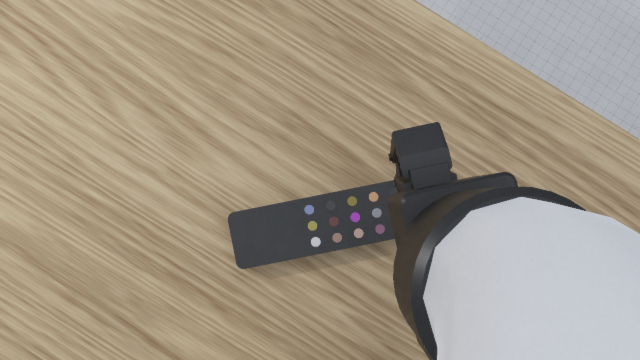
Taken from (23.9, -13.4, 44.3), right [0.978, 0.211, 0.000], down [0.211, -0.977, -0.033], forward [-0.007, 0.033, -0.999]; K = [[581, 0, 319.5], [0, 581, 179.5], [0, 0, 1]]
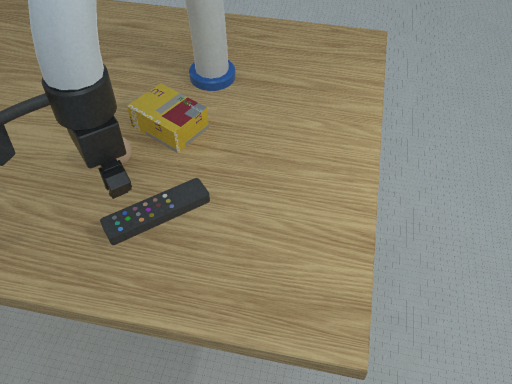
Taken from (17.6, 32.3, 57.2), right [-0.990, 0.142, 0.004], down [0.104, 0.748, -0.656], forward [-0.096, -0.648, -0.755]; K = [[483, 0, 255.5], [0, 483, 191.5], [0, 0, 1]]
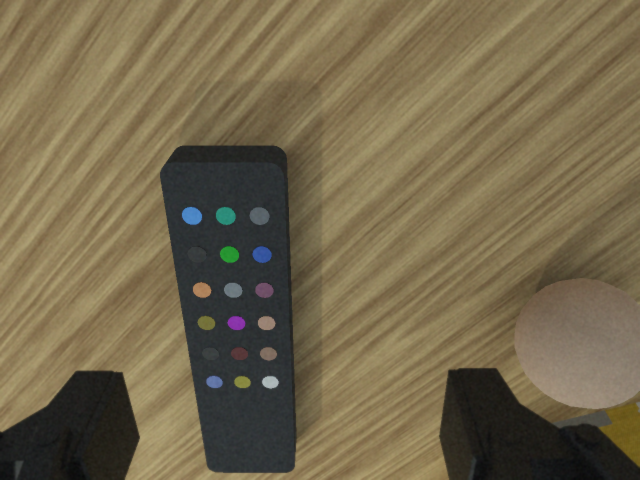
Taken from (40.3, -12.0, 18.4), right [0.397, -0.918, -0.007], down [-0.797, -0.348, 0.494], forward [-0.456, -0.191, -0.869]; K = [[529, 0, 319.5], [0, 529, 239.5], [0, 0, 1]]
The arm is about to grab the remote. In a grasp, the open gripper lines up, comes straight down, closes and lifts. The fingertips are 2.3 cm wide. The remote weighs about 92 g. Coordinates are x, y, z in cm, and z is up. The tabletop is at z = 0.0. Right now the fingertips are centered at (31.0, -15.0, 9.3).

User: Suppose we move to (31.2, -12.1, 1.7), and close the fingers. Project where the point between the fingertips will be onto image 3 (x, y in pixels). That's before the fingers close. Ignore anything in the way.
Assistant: (224, 213)

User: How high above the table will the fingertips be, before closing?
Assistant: 1.7 cm

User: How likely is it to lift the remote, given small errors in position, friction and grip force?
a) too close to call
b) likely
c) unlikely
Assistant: a

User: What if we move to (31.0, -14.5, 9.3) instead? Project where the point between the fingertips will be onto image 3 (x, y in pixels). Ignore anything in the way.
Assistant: (265, 397)

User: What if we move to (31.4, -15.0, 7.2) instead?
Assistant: (296, 336)

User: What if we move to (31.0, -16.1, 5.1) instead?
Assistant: (327, 311)

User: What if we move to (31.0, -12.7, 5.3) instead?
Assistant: (221, 278)
